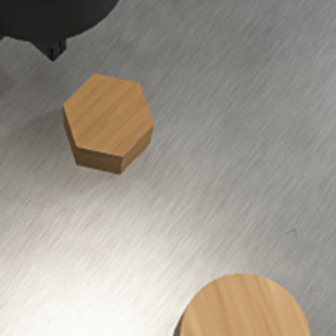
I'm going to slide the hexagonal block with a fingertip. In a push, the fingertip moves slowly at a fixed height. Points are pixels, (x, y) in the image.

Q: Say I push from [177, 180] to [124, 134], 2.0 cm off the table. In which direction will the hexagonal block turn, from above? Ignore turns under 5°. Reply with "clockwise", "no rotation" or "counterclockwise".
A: no rotation
